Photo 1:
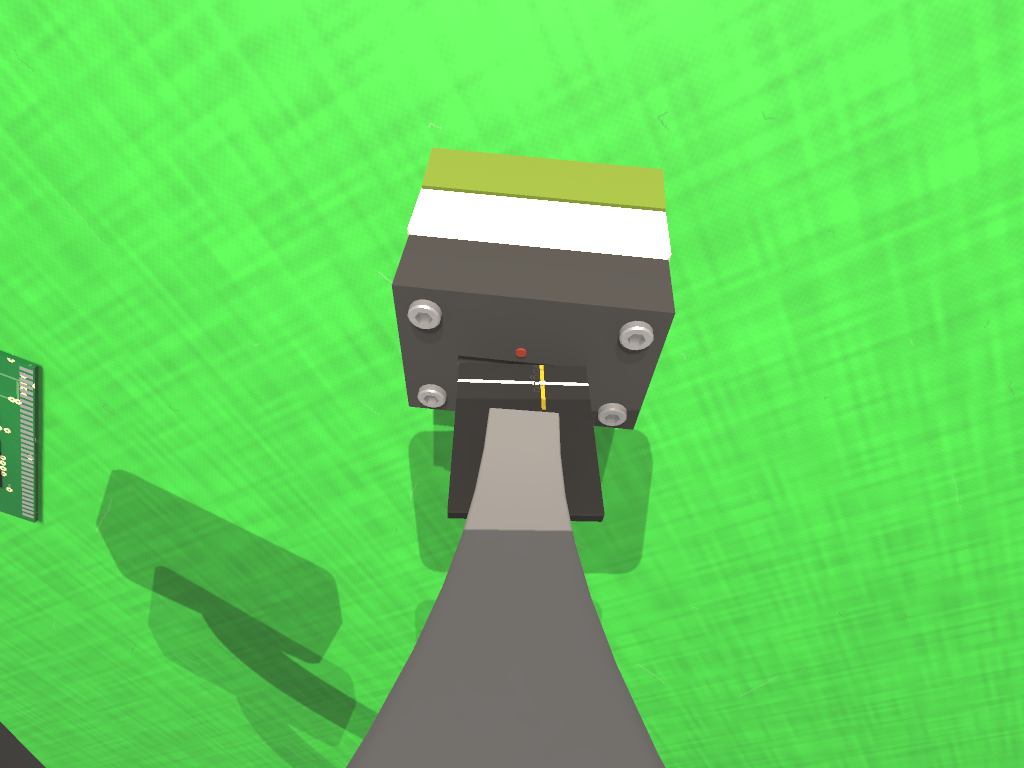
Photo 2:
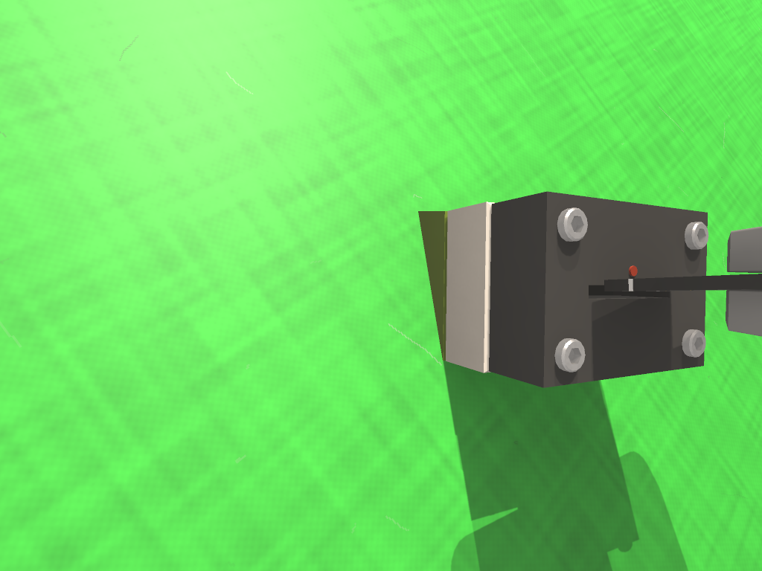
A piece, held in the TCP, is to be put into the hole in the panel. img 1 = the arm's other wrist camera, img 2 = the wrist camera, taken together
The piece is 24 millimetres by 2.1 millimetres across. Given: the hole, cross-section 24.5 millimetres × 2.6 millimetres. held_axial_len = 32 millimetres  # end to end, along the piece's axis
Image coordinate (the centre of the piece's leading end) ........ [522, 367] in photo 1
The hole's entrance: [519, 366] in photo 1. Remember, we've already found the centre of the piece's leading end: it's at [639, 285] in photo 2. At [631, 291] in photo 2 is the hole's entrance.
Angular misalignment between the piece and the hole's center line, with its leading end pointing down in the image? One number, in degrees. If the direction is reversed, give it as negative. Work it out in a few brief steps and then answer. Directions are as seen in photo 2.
Leading end at [639, 285]
10 mm back along its center line: [698, 284]
If it were straight, that would be at [695, 287]
The difference has a component of 2.9 px up in the image
At about 5.73 px/mm, that's 2.9 / 5.73 = 0.5 mm
Its rear end leans asin(0.5 / 10) = 3° that way, so its leading end points down in the image
So: 3
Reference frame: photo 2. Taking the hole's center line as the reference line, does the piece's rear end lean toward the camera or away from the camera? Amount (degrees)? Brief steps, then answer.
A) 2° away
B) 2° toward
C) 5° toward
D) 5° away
If it were straight, the piece would be seen about 57° from end-on
It's seen about 62° from end-on
Its rear end leans 62 - 57 = 5° away from the camera, so its leading end points toward the camera
So: D
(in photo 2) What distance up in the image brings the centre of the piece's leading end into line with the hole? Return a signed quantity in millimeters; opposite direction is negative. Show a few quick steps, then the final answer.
Leading end at [639, 285], hole at [631, 291]
Gap along the axis ≈ 1.3 mm
Pushed straight in, it lands at [633, 285]
Its miss has a component of 6.3 px up in the image
Scale that way ≈ 5.07 px/mm
Offset = 6.3 / 5.07 = 1.2 mm
So: -1.2
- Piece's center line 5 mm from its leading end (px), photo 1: [523, 386]
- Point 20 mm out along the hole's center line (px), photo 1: [510, 453]
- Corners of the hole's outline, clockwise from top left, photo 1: [456, 355], [584, 368], [582, 377], [457, 364]
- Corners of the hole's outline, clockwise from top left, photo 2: [588, 285], [669, 285], [669, 297], [588, 299]
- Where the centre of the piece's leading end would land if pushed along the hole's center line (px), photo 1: [523, 362]
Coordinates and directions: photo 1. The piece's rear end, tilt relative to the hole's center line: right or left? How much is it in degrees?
Right, 5°
